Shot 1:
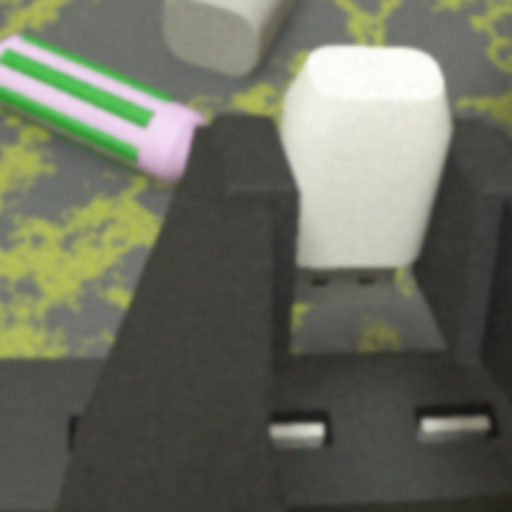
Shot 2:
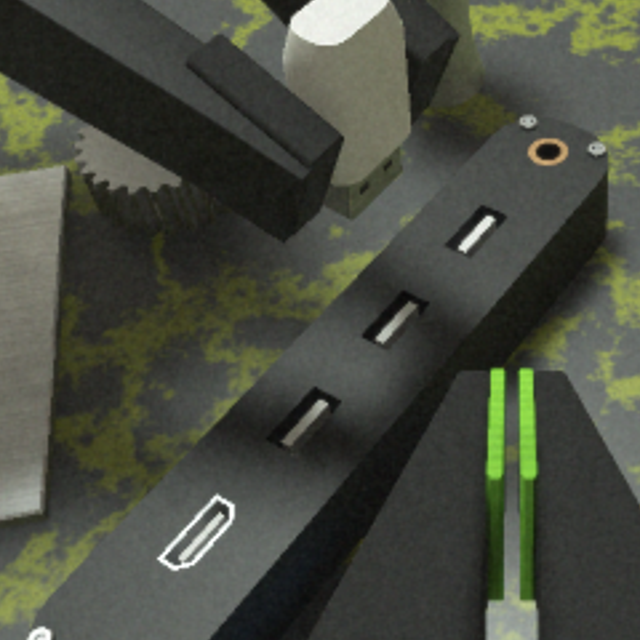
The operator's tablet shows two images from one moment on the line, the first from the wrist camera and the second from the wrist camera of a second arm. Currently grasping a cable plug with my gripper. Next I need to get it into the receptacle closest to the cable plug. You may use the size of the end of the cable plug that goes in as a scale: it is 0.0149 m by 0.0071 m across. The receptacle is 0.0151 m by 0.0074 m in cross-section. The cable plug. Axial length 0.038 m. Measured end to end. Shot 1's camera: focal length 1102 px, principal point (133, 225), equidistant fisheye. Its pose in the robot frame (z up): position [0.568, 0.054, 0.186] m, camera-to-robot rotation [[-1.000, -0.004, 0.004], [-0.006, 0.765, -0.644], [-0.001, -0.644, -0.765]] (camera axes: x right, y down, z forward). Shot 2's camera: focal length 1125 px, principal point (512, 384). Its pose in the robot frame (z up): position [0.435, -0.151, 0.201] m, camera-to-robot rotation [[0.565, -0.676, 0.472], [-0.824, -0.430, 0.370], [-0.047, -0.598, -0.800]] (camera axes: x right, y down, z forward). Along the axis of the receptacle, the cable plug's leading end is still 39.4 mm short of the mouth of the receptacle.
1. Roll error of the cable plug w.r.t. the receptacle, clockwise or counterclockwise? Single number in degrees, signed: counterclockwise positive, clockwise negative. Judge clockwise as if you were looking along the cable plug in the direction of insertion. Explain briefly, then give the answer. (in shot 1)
Across its lower end, its midline runs from (283, 287) to (385, 286)
Matched to the receptacle, that would run from (283, 287) to (385, 285)
So it's rolled about 1° clockwise
Answer: -1

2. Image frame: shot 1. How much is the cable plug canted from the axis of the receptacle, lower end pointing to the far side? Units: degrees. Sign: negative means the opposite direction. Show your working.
Lower end at (335, 286)
30 mm back along its center line: (366, 124)
If it were straight, that would be at (368, 138)
The difference has a component of 13.0 px to the far side
At about 5.63 px/mm, that's 13.0 / 5.63 = 2.3 mm
Its top leans asin(2.3 / 30) = 4° that way, so its lower end points to the near side
Answer: -4

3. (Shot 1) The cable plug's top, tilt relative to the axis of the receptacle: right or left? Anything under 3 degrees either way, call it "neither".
neither

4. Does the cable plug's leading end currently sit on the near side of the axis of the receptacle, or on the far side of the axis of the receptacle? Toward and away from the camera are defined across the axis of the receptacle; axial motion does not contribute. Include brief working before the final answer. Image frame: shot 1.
Shot 1: lower end at (335, 286), receptacle at (288, 428)
Shot 2: lower end at (362, 188), receptacle at (395, 319)
Let g be the gap along the axis, d the offset away from shot 1's camera, and s the offset to the right in shot 1
s ≈ 1.9 mm
In shot 1 it looks 21.1 mm out along the axis: 0.51 g + 0.86 d - 0.01 s = 21.1
In shot 2 it looks 24.3 mm out along the axis: 0.65 g - 0.67 d - 0.34 s = 24.3
Solving: g = 39.5 mm, d = 1.1 mm
Answer: far side

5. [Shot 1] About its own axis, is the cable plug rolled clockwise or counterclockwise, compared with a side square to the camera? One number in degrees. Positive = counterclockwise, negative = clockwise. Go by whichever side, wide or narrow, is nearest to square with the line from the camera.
16

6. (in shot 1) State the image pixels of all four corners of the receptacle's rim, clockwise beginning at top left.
(243, 411), (329, 408), (334, 446), (246, 449)

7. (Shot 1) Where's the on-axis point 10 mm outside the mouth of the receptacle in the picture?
(295, 398)

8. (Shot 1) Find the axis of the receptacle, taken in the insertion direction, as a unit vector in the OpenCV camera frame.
[0.00, 0.64, 0.76]

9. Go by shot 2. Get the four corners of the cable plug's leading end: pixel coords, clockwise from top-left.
(320, 204), (372, 155), (403, 172), (352, 222)

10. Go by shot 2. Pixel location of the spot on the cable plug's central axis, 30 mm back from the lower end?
(345, 54)

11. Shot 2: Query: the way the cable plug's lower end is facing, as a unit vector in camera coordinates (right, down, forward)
[-0.02, 0.56, 0.83]

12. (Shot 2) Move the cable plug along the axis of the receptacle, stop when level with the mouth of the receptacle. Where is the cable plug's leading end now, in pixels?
(391, 328)

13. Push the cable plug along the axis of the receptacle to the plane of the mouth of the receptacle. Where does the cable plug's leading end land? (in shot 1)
(301, 425)
